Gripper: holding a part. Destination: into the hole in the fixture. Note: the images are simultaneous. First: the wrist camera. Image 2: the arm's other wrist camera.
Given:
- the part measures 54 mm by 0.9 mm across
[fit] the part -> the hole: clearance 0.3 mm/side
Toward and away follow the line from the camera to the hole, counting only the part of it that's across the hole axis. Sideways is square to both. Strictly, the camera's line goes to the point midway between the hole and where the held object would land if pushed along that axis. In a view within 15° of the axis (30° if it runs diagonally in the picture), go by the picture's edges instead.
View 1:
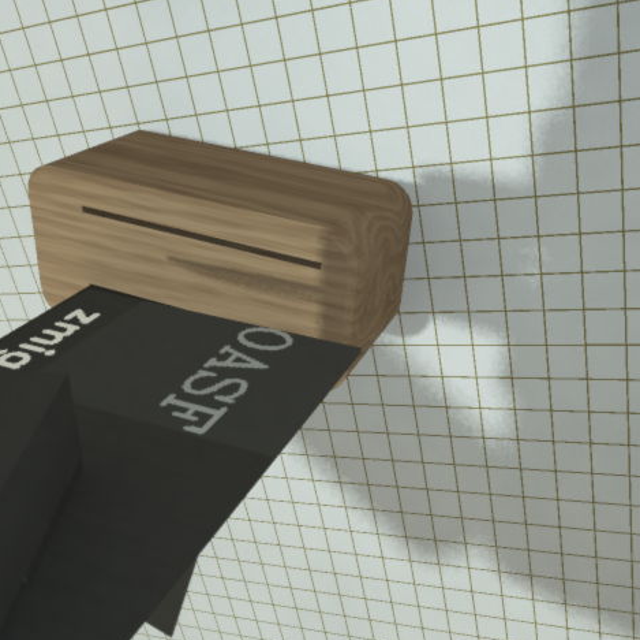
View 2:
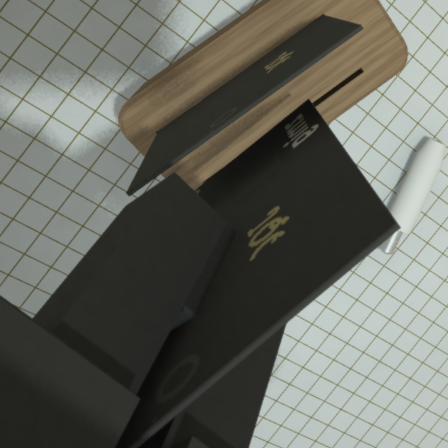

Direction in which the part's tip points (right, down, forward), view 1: [0.38, -0.47, 0.80]
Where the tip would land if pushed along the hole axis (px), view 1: (270, 276)
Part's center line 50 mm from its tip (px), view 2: (219, 251)
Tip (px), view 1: (218, 318)
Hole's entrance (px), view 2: (284, 126)
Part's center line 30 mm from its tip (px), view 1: (115, 401)
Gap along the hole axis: 20.5 mm
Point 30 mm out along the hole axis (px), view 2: (294, 152)
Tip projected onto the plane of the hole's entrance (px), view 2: (224, 149)
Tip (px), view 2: (223, 169)
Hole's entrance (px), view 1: (195, 236)
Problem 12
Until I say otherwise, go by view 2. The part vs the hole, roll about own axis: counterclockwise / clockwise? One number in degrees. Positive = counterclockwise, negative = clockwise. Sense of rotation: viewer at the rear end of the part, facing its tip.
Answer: 3.1
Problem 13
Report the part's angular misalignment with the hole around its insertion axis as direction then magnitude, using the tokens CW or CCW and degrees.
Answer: CCW 3.1
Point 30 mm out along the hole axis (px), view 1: (103, 293)
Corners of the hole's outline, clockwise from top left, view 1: (85, 206), (316, 261), (316, 268), (86, 213)
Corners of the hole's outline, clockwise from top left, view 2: (204, 180), (358, 69), (361, 73), (208, 184)
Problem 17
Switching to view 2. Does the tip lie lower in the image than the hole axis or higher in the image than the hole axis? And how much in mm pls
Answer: Lower, 5.2 mm
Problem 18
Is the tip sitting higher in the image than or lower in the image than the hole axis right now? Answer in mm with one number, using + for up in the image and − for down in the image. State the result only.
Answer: -5.2
